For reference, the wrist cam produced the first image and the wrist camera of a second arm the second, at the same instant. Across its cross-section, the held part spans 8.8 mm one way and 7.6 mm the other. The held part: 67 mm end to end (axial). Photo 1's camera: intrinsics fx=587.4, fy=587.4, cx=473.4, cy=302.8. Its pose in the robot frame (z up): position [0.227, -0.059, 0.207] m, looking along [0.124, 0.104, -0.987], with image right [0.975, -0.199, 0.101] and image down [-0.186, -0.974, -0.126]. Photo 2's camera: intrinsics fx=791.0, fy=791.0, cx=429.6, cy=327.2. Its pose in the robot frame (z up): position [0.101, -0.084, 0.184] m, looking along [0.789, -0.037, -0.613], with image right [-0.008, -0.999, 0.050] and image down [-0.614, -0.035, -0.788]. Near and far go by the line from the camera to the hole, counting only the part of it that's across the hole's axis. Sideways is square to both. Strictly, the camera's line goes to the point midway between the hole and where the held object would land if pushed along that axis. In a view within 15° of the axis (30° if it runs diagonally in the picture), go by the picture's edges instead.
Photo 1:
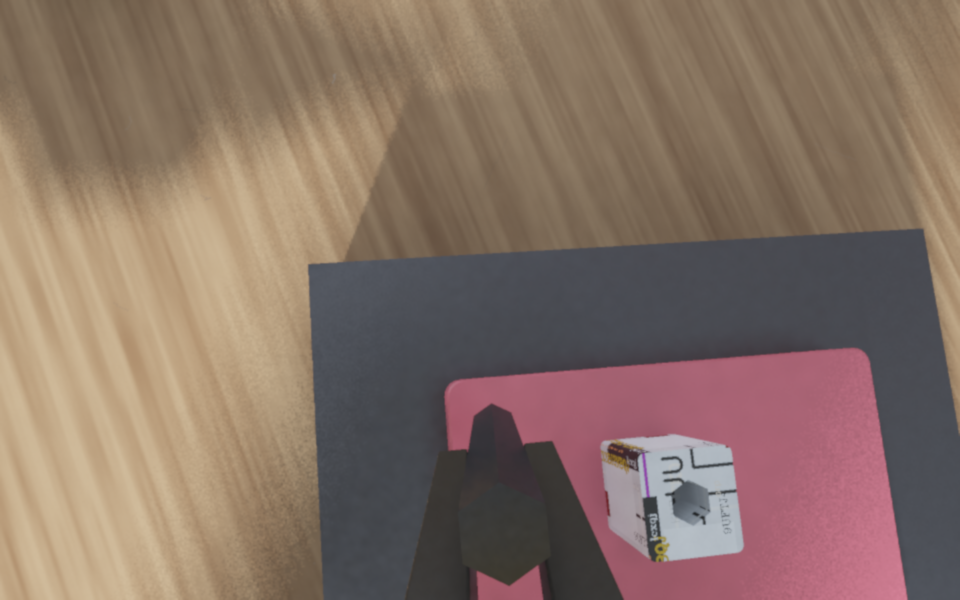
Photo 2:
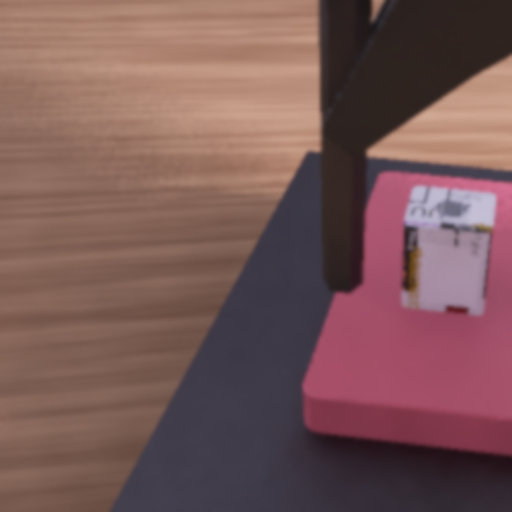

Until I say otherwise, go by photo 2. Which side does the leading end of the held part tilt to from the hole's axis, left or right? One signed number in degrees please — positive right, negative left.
-2

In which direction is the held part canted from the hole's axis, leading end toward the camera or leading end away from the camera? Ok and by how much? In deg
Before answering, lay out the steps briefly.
If it were straight, the held part would be seen about 55° from end-on
It's seen about 48° from end-on
Its rear end leans 55 - 48 = 7° toward the camera, so its leading end points away from the camera
So: 7 degrees away

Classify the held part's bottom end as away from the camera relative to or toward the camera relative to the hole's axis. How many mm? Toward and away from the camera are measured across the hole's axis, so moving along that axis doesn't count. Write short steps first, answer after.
Photo 2: leading end at [342, 280], hole at [451, 208]
Photo 1: leading end at [493, 425], hole at [690, 502]
Let g be the gap along the axis, d the offset away from photo 2's camera, and s the offset to the right in photo 2
s ≈ -24.6 mm
In photo 2 it looks -16.8 mm out along the axis: 0.87 g + 0.49 d + 0.03 s = -16.8
In photo 1 it looks 1.9 mm across the axis (down is positive): -0.58 d + 0.81 s = 1.9
Solving: g = 2.7 mm, d = -37.6 mm
So: 37.6 mm toward

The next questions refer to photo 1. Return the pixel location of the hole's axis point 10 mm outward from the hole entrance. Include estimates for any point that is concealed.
[715, 513]

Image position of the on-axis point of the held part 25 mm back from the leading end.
[495, 447]

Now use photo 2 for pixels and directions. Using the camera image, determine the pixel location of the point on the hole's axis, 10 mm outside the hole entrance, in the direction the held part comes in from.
[454, 172]

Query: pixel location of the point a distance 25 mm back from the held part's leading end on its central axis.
[343, 183]

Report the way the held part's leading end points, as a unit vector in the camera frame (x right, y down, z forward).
[-0.08, 0.70, 0.71]

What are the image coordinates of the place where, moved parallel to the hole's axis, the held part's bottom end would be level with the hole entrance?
[343, 290]

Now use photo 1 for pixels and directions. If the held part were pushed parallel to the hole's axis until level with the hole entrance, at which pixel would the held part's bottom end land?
[491, 424]
